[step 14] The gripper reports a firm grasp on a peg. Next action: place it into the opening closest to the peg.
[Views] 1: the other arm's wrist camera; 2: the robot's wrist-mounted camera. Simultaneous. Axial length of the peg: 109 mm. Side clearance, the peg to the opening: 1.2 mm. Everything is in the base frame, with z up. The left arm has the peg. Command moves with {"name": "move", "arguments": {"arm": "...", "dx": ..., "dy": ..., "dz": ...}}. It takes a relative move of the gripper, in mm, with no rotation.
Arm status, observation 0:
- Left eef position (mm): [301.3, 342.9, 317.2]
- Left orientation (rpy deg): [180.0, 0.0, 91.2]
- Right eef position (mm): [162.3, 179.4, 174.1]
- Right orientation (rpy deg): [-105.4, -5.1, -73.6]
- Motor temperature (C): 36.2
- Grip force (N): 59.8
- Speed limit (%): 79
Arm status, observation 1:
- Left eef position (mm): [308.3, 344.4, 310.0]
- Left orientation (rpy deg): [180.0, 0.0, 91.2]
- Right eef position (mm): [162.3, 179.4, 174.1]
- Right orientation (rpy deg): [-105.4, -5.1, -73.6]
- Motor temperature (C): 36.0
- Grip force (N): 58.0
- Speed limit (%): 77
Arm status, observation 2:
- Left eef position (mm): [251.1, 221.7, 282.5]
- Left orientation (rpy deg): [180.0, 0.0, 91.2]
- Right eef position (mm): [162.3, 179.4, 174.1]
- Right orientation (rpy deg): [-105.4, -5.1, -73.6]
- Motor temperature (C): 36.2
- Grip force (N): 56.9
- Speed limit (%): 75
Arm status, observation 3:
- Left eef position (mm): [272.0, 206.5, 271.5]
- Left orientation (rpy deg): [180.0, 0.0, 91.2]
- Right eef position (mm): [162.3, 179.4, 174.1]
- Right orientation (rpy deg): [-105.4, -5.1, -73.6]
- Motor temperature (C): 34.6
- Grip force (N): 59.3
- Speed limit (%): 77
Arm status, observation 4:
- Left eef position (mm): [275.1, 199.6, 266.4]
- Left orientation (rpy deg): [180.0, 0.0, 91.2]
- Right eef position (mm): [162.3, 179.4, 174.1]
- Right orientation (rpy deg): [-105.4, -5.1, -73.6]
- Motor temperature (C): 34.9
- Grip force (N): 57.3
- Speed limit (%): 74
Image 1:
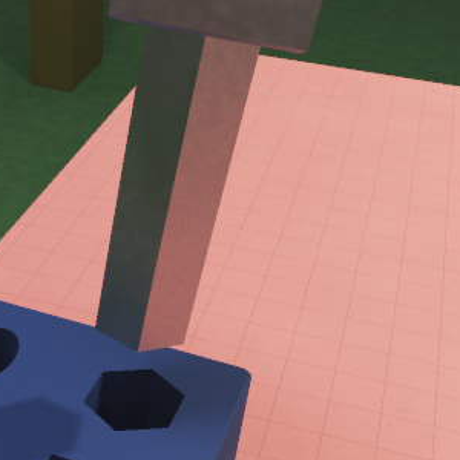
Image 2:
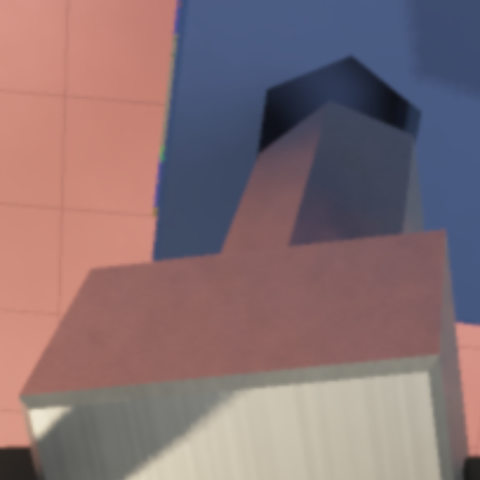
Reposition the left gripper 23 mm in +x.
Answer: {"name": "move", "arguments": {"arm": "left", "dx": 23.0, "dy": 0.0, "dz": 0.0}}
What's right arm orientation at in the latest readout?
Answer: [-105.4, -5.1, -73.6]
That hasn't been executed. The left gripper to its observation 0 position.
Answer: {"name": "move", "arguments": {"arm": "left", "dx": 26.2, "dy": 143.3, "dz": 50.8}}
